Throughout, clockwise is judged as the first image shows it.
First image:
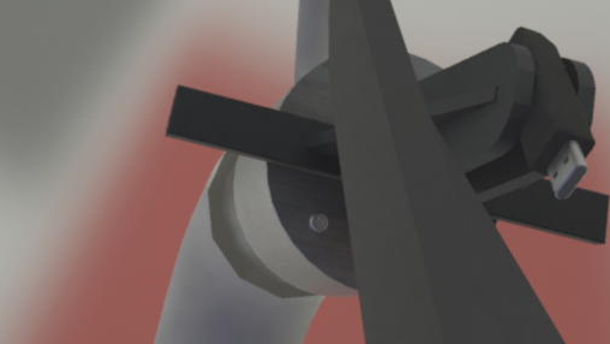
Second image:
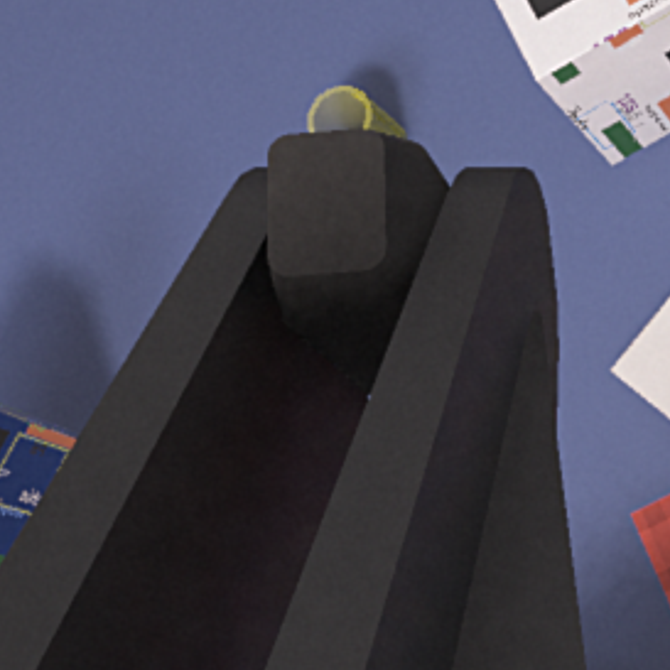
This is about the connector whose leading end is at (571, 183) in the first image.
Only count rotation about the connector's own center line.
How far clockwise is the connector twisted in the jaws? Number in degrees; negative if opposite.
5
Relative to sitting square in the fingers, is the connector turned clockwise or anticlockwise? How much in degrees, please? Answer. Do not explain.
5° clockwise
